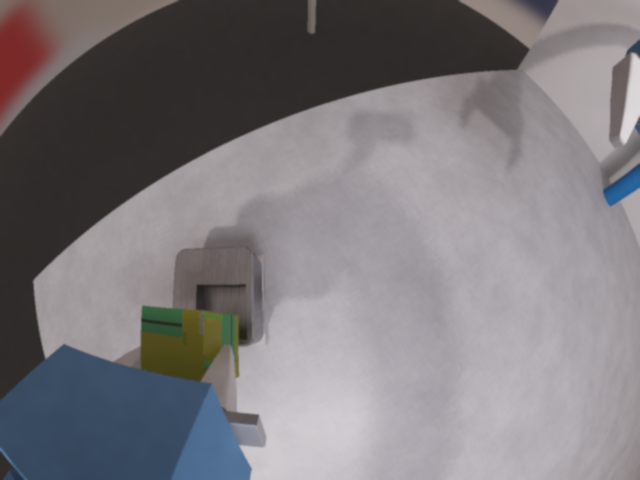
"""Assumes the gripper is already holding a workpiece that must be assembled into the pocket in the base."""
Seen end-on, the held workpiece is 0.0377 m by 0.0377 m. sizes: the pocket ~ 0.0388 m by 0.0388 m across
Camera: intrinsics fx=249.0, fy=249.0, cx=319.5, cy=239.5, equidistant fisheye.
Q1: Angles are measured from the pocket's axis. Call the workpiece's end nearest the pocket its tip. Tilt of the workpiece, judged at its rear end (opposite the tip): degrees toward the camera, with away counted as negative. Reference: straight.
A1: -4°

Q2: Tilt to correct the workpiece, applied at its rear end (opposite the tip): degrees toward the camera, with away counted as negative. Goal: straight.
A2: 4°

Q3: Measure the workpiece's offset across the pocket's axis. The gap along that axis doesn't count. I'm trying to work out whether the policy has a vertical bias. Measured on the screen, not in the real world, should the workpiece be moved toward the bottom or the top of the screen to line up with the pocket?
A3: Top
